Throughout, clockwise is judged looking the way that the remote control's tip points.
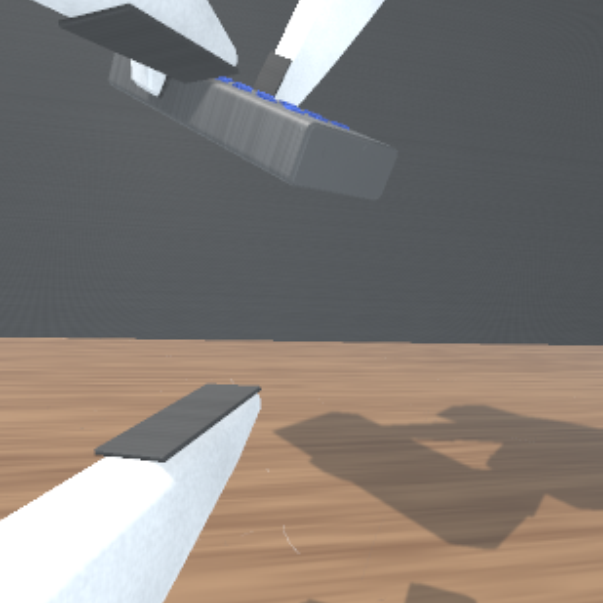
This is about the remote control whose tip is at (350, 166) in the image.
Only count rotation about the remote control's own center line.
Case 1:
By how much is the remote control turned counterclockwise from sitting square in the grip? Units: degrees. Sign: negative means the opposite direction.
-9.3

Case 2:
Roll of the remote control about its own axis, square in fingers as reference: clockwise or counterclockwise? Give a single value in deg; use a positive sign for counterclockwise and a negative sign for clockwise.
-9.3
